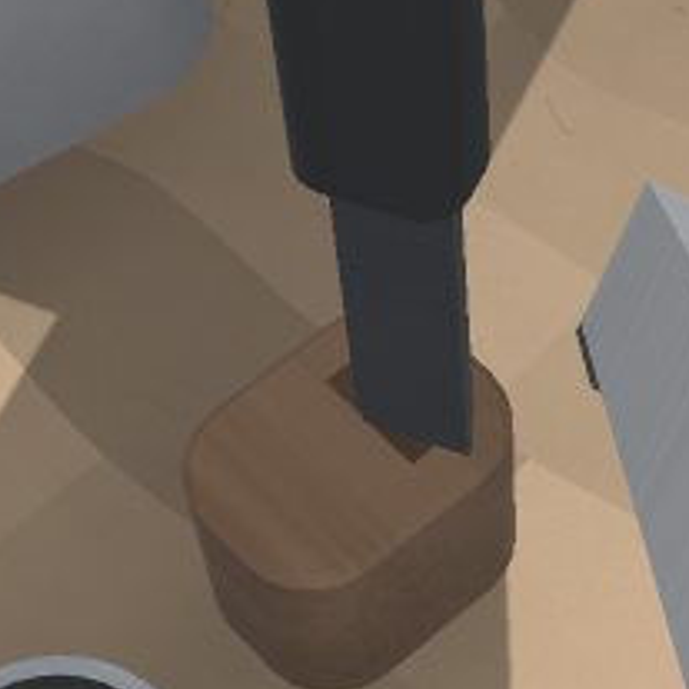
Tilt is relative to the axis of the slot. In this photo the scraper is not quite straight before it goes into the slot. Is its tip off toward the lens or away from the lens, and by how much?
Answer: Toward the lens, 5°
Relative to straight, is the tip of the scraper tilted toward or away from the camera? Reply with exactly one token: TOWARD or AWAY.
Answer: TOWARD
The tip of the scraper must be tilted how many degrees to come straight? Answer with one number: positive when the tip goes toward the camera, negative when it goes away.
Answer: -5°
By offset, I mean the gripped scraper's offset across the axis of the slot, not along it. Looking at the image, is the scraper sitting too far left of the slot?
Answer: No
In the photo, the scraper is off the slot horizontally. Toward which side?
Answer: The right side
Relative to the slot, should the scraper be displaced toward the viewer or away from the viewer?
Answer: Away from the viewer
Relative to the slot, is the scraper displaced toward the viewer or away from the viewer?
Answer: Toward the viewer
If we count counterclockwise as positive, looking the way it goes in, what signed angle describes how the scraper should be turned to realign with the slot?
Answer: -25°
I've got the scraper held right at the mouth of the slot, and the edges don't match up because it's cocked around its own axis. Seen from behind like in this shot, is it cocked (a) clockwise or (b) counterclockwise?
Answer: b
